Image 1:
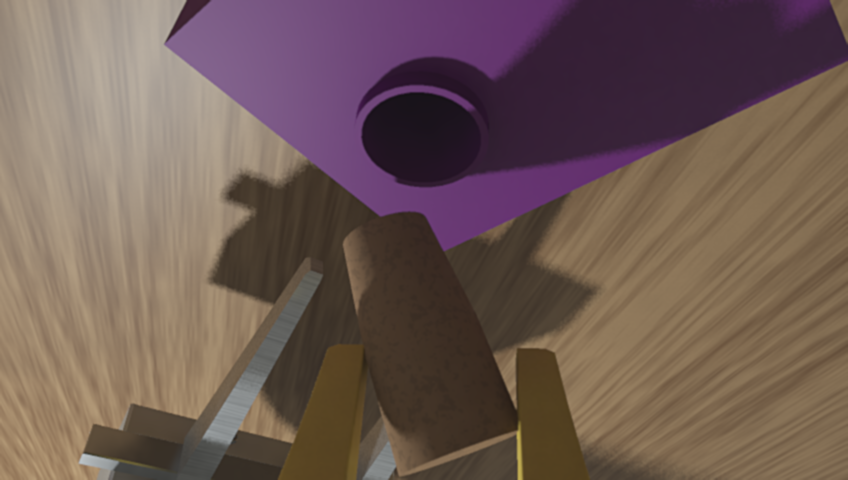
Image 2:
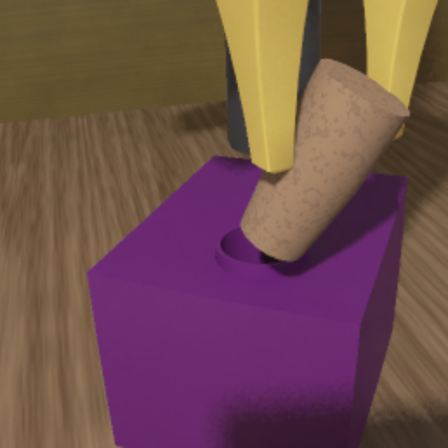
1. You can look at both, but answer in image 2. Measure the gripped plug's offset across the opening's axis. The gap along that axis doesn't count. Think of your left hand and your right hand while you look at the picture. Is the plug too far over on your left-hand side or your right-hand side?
It's too far over on the right-hand side.

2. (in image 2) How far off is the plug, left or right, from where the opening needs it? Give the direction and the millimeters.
3 mm right

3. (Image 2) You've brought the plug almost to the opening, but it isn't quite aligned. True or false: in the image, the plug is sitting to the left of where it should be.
False

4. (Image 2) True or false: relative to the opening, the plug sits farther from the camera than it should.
False

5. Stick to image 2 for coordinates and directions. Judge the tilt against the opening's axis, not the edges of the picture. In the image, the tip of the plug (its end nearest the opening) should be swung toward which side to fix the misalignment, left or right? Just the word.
right

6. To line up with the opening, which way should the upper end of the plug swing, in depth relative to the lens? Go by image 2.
Away from the lens

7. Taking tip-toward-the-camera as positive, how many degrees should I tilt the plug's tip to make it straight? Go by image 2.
3 degrees
